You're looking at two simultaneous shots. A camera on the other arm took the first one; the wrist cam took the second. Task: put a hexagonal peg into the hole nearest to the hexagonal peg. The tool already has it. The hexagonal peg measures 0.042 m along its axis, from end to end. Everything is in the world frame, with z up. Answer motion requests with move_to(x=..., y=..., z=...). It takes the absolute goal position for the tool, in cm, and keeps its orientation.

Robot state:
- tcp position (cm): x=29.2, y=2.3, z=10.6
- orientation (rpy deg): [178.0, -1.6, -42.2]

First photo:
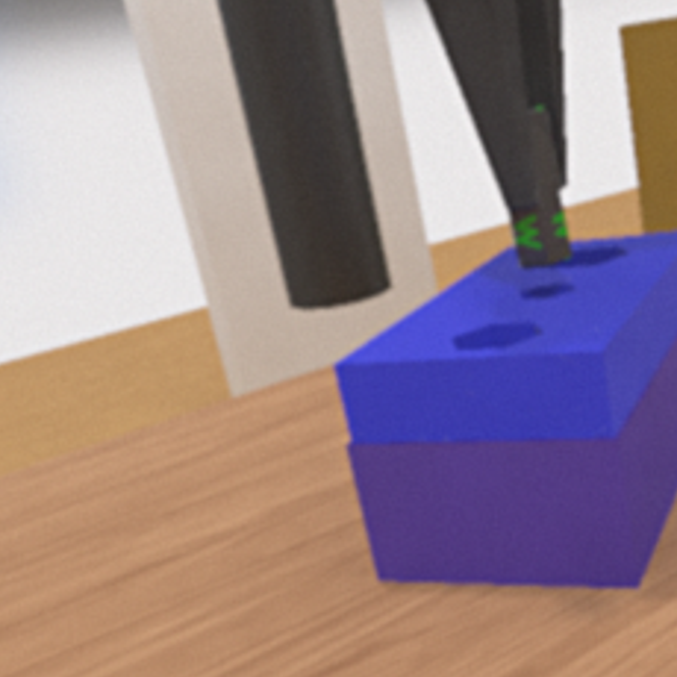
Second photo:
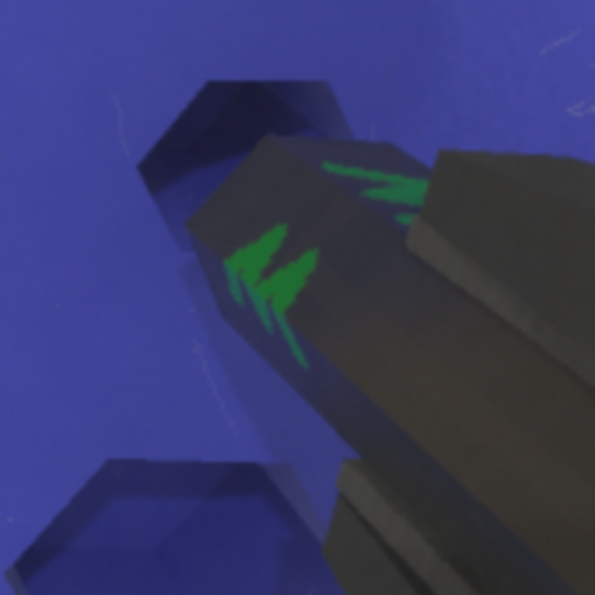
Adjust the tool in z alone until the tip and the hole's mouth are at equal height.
move_to(x=29.2, y=2.3, z=9.7)
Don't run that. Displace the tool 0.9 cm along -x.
move_to(x=28.3, y=2.3, z=10.6)
